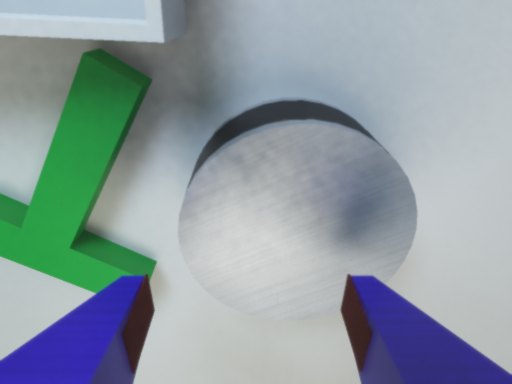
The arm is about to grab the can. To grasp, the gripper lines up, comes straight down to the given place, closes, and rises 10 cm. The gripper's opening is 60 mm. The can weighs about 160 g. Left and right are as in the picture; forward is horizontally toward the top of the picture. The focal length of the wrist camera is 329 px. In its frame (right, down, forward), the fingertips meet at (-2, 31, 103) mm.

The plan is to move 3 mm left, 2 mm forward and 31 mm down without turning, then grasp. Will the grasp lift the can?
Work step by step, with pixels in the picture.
Open fingertips: (164, 229) and (318, 230)
Their height above the table: 24 mm
Way in: a finger hits the can at (326, 229).
Answer: No.
